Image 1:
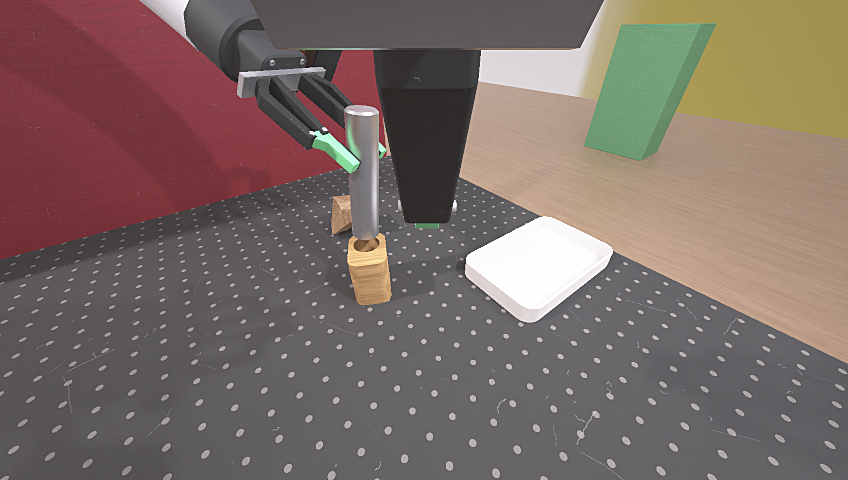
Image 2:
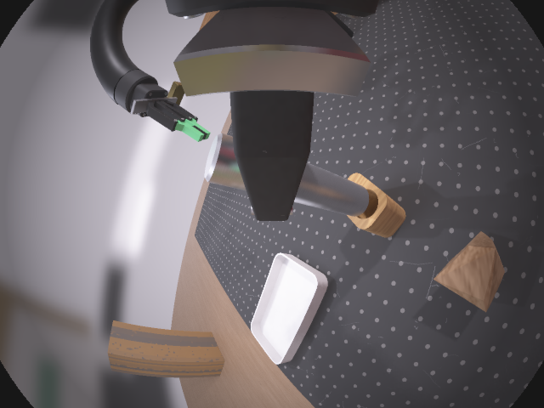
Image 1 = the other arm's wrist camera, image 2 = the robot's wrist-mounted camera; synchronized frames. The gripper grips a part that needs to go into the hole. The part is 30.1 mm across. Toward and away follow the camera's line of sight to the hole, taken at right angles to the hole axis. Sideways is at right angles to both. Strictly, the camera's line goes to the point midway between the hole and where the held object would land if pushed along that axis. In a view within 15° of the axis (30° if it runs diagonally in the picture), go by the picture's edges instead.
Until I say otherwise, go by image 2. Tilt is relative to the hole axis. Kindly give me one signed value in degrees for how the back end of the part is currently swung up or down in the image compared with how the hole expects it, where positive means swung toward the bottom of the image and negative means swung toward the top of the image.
+6°

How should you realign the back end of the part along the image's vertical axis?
Tilt it up

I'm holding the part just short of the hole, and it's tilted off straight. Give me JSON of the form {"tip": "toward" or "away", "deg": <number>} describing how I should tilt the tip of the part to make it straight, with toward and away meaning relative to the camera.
{"tip": "away", "deg": 2}

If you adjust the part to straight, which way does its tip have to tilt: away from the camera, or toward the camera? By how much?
Away from the camera, 2 degrees
